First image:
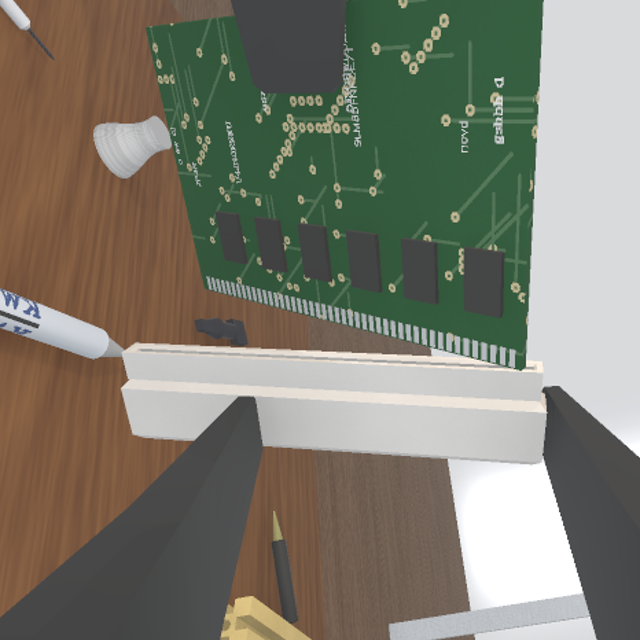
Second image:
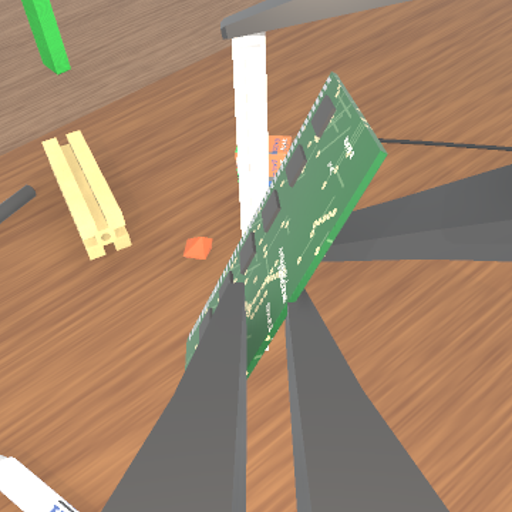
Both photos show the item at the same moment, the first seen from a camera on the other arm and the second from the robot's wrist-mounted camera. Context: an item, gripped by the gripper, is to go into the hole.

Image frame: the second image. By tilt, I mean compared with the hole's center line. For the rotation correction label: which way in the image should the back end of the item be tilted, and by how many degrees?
Left, 3°
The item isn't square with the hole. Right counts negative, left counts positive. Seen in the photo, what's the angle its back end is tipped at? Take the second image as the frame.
-3°
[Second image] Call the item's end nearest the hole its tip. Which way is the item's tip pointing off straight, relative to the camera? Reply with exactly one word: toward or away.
toward
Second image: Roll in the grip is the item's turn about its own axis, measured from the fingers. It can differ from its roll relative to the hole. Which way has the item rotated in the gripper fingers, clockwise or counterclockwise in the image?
Clockwise
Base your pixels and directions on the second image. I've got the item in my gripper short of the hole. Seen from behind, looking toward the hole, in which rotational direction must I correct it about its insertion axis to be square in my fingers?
Counter-clockwise
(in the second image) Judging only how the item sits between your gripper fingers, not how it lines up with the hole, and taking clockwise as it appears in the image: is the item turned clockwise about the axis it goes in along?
Yes
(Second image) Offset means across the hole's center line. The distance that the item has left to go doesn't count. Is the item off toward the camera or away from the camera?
toward the camera
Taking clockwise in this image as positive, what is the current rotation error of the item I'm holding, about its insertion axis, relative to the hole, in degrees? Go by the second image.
+29°
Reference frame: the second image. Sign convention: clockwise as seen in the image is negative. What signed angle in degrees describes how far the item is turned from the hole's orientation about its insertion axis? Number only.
-29
